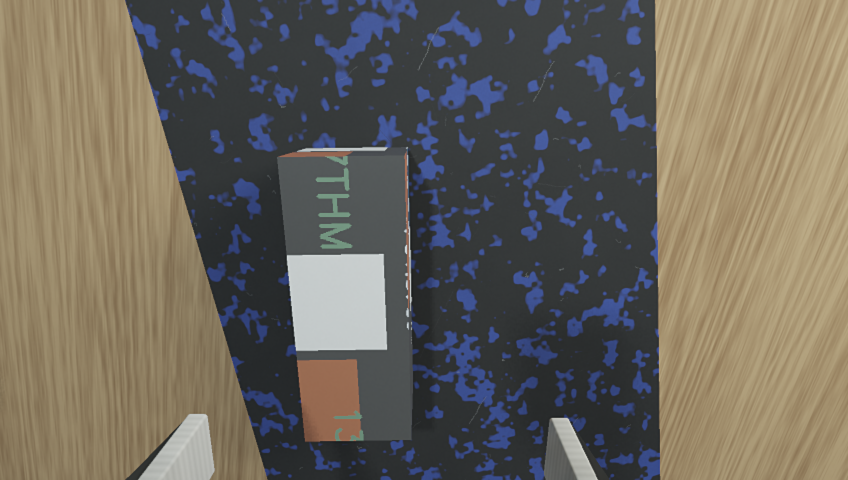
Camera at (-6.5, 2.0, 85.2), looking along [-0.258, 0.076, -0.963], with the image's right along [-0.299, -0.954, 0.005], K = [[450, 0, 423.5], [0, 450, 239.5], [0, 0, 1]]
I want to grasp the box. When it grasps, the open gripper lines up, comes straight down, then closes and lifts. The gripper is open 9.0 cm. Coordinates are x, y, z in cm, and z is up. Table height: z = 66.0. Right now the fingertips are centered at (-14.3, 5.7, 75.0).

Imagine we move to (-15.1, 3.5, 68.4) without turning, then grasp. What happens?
A finger hits the box on the way in.

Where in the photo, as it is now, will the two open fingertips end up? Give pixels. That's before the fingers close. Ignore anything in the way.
(342, 332) and (560, 334)

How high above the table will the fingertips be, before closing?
2.4 cm
